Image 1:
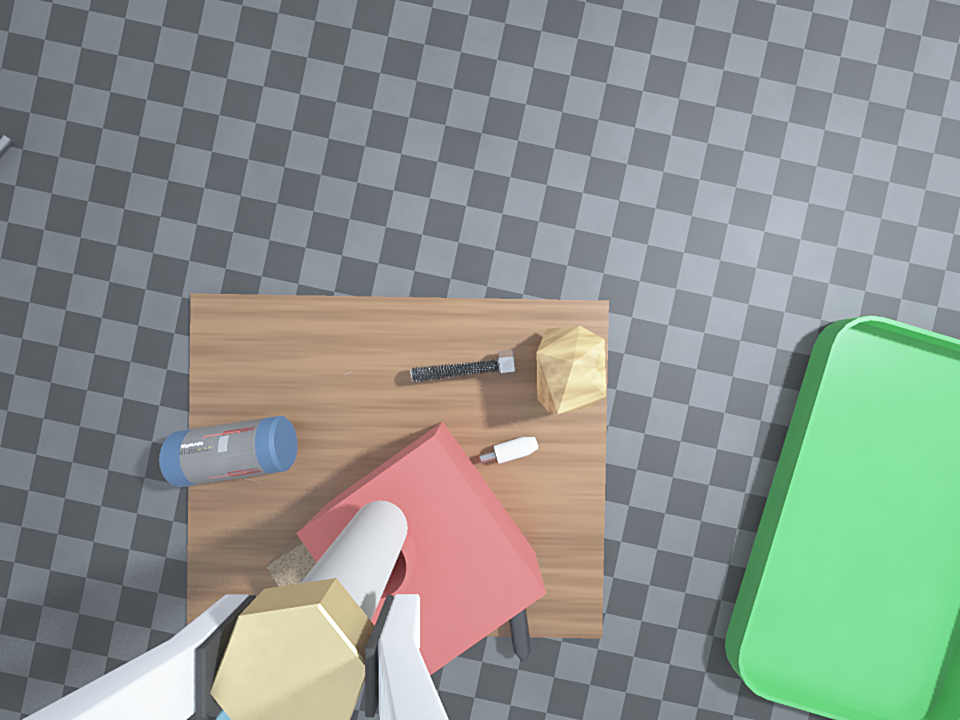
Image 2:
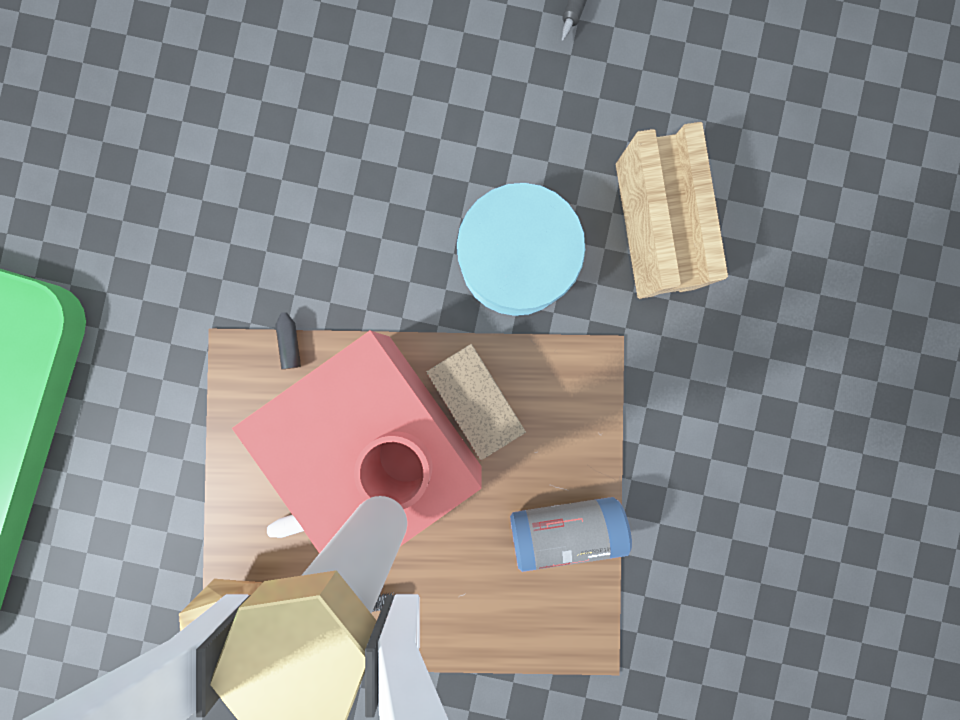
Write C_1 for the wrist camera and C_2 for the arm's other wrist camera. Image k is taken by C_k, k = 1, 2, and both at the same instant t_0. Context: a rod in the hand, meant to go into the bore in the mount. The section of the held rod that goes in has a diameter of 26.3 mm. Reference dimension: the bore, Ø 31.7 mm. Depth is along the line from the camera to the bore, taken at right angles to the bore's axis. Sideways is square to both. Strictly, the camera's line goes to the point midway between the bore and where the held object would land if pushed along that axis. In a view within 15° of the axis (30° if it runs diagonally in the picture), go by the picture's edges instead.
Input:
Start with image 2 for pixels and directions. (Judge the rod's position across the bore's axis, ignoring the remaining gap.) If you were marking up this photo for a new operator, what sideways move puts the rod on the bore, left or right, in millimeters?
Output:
Right, 4.2 mm

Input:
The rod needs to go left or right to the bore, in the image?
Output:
Right

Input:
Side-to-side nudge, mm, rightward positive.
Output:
4.2 mm

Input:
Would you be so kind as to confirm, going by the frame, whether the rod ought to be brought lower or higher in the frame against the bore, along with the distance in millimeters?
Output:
Higher, 22.2 mm

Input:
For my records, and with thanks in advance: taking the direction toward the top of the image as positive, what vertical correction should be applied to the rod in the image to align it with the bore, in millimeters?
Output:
+22.2 mm
